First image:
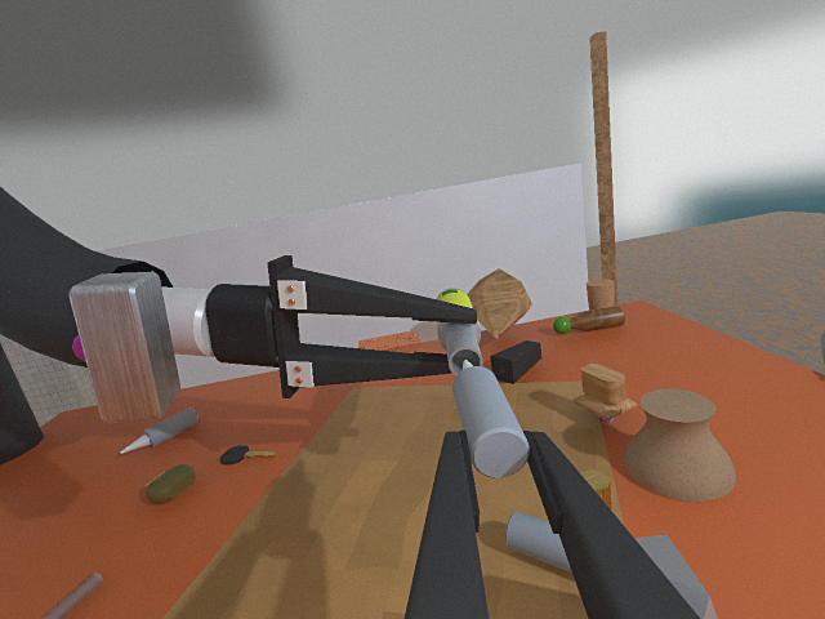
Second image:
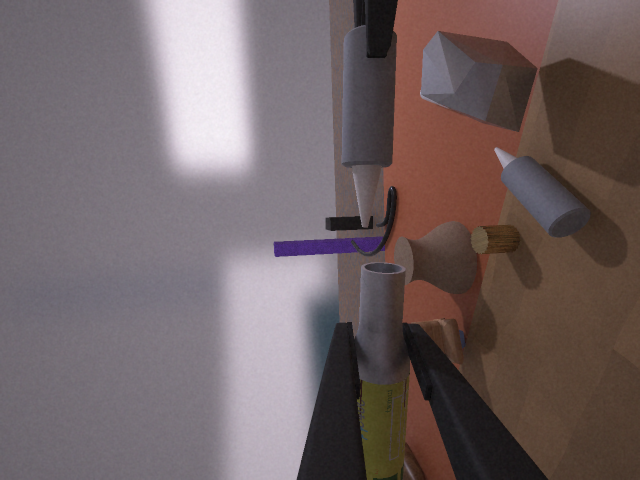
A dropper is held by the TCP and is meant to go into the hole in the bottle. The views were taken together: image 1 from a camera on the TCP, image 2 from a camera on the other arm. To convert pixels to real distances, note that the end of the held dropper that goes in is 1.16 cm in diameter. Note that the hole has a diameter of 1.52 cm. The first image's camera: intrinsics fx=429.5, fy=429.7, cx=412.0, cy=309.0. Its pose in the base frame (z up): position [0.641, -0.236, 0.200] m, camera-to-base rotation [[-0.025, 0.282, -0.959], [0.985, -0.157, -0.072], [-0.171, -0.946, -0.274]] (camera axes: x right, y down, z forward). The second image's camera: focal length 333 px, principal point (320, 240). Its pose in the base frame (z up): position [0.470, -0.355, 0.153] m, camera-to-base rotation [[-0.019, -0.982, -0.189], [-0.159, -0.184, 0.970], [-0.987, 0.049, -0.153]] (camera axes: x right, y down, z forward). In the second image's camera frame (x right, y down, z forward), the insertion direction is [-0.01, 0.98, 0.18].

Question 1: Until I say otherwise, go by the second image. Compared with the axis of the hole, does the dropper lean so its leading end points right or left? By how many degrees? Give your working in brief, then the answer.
Leading end at (365, 227)
50 mm back along its center line: (368, 94)
If it were straight, that would be at (369, 91)
The difference has a component of 1.4 px left
At about 2.72 px/mm, that's 1.4 / 2.72 = 0.5 mm
Its back end leans asin(0.5 / 50) = 1° that way, so its leading end points right
Answer: right, 1°
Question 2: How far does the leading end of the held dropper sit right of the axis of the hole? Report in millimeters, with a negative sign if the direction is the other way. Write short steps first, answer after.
Leading end at (365, 227), hole at (383, 267)
Gap along the axis ≈ 17.0 mm
Pushed straight in, it lands at (363, 268)
Its miss has a component of 19.6 px left
Scale that way ≈ 2.49 px/mm
Offset = 19.6 / 2.49 = 7.9 mm
Answer: -7.9
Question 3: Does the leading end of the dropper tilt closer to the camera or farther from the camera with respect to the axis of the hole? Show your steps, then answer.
If it were straight, the dropper would be seen about 82° from end-on
It's seen about 85° from end-on
Its back end leans 85 - 82 = 3° farther from the camera, so its leading end points closer to the camera
Answer: closer
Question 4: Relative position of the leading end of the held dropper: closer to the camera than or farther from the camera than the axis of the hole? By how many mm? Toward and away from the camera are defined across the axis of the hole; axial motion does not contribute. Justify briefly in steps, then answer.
The second image: leading end at (365, 227), hole at (383, 267)
The first image: leading end at (465, 362), hole at (465, 362)
Let g be the gap along the axis, d the offset away from the second image's camera, and s the offset to the right in the second image
s ≈ -7.8 mm
In the second image it looks 15.5 mm out along the axis: 0.97 g + 0.26 d + 0.01 s = 15.5
In the first image it looks -0.1 mm across the axis (right is positive): 0.92 d - 0.39 s = -0.1
Solving: g = 17.0 mm, d = -3.4 mm
Answer: closer, 3.4 mm
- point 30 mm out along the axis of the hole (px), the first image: (472, 391)
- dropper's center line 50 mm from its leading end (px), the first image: (487, 420)
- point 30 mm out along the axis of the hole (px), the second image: (386, 193)
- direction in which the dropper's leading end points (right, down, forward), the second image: [-0.01, 0.99, 0.12]
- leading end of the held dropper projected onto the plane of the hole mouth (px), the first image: (462, 348)
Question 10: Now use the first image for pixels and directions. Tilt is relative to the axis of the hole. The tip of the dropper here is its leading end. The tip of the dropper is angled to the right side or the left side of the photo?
It is angled to the left side.
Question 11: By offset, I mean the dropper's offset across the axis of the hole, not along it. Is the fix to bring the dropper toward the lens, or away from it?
Away from the lens, 8.5 mm.
